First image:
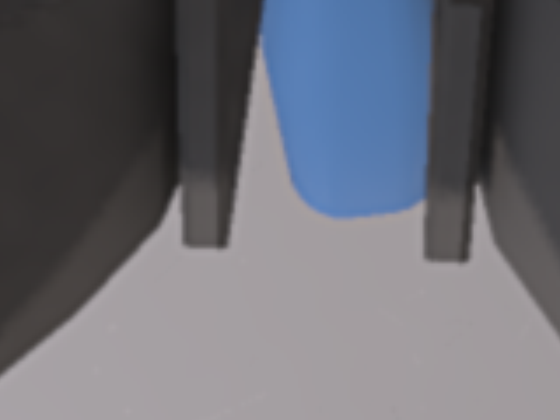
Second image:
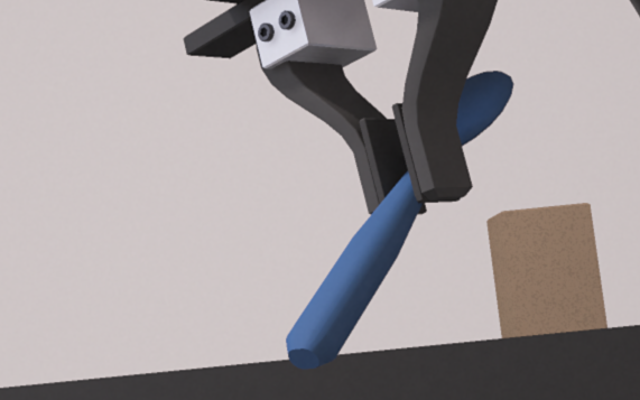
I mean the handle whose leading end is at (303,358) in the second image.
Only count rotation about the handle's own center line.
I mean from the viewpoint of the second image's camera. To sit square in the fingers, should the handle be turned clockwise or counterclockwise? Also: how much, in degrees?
10.0° counterclockwise

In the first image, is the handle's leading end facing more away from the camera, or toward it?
away
